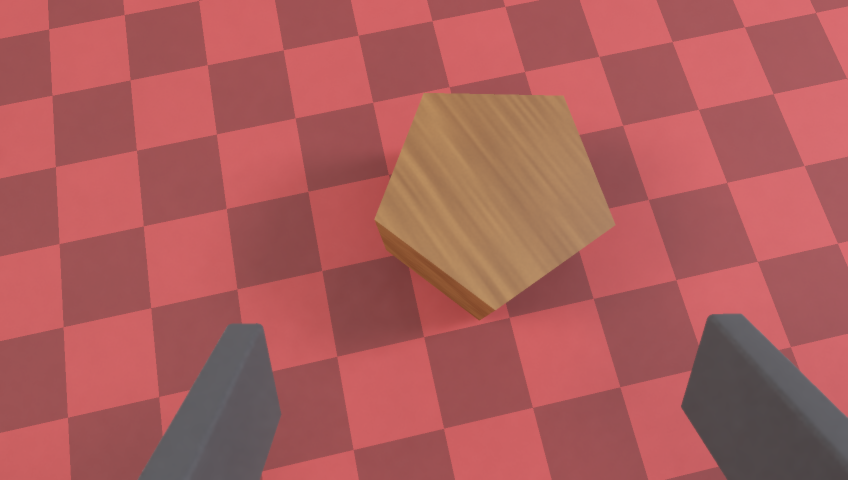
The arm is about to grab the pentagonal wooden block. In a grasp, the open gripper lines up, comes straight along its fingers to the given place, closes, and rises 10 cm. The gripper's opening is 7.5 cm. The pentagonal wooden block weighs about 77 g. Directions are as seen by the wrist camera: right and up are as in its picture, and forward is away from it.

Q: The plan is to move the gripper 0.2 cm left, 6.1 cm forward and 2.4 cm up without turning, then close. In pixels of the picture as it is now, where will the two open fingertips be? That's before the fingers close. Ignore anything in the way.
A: [328, 238] and [572, 233]

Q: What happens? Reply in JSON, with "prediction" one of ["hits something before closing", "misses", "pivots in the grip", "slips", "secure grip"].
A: {"prediction": "hits something before closing"}

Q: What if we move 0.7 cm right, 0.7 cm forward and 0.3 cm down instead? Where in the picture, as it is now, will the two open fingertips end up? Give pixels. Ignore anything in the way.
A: [321, 373] and [708, 365]

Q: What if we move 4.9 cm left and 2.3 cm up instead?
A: [0, 241] and [416, 232]

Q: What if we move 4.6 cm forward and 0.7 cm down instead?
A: [326, 350] and [598, 344]

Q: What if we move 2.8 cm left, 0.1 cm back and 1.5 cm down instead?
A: [116, 453] and [539, 444]
